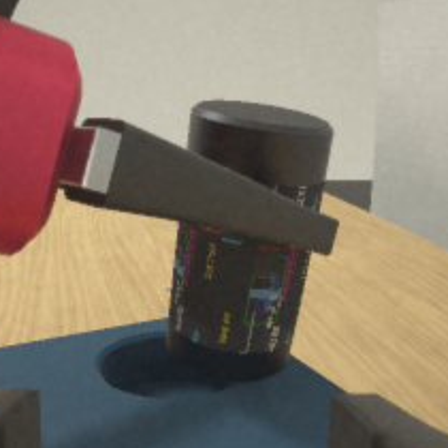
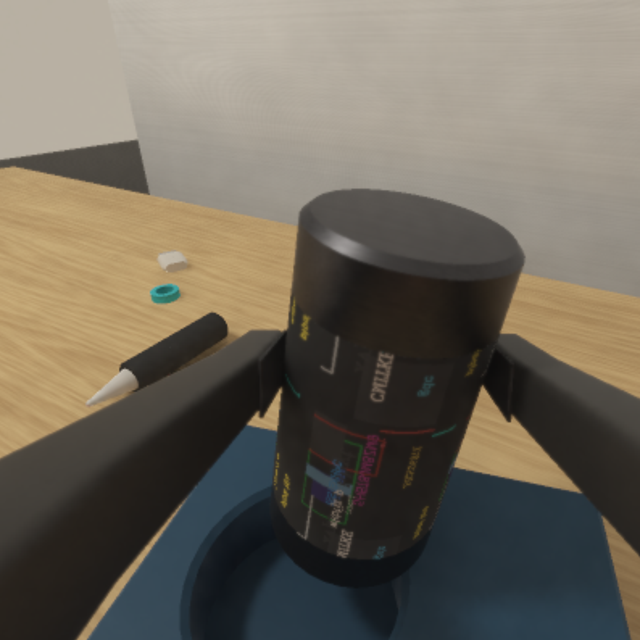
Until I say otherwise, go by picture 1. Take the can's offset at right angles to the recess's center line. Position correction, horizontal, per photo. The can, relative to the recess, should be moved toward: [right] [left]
Left

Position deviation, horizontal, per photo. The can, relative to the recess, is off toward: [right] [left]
Right

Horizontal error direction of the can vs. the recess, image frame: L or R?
R

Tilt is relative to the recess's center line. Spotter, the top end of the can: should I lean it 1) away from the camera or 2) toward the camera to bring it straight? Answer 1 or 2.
1

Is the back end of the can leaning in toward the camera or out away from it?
toward

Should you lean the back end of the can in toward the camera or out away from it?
away

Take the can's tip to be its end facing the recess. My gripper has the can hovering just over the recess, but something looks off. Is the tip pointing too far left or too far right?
Too far left.
